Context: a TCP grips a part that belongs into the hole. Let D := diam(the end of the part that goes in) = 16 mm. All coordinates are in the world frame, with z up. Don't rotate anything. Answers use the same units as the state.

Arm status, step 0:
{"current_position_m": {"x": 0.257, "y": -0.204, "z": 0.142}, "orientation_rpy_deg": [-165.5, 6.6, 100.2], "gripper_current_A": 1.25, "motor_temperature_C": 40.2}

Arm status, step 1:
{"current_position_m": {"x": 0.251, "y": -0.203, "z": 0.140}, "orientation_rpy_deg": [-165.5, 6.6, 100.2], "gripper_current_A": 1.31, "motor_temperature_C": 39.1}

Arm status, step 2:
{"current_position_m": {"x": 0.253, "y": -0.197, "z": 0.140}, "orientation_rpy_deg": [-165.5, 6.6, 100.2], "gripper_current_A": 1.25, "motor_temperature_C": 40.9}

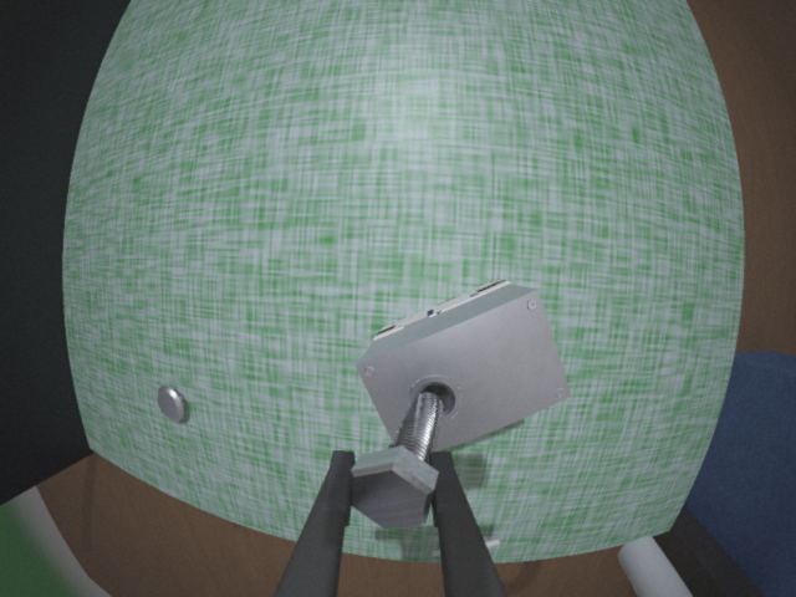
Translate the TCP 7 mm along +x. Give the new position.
{"x": 0.260, "y": -0.197, "z": 0.140}
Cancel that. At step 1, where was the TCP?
{"x": 0.251, "y": -0.203, "z": 0.140}
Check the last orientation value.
[-165.5, 6.6, 100.2]
